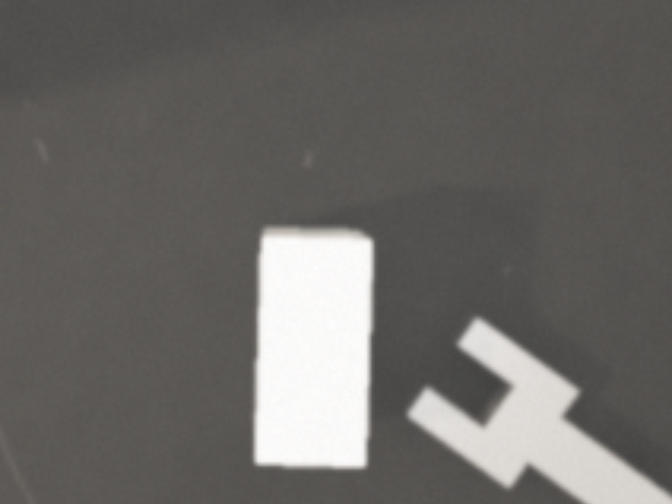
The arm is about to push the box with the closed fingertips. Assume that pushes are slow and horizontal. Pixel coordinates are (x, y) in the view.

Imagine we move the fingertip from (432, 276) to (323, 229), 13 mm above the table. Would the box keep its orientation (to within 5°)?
No
